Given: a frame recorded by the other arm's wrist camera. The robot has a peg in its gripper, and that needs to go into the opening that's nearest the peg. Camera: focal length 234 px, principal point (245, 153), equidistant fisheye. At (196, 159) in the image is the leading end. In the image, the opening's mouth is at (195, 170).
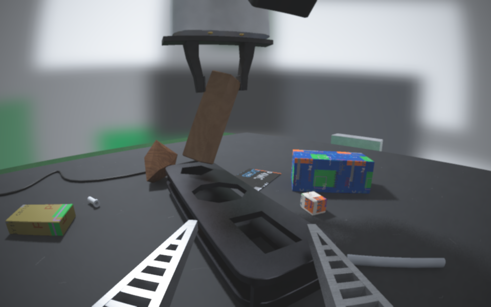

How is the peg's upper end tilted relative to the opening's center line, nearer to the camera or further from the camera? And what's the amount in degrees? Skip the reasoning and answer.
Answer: 8° further
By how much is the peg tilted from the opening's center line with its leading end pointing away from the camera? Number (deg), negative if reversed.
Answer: -8
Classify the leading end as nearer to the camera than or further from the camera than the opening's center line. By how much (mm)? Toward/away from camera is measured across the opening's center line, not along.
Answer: Hard to tell from this view: probably between 4 mm nearer and 12 mm further. A closer look or another angle would help.
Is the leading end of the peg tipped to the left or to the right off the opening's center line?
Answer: left
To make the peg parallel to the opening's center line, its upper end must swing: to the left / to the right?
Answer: left
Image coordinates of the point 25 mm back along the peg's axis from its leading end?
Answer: (203, 137)
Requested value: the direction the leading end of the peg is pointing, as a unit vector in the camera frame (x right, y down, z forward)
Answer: [-0.32, 0.95, 0.00]
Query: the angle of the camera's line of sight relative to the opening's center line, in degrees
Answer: 74
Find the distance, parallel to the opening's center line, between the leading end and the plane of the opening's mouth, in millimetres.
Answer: 12 mm
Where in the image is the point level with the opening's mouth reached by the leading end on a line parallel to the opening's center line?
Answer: (196, 170)
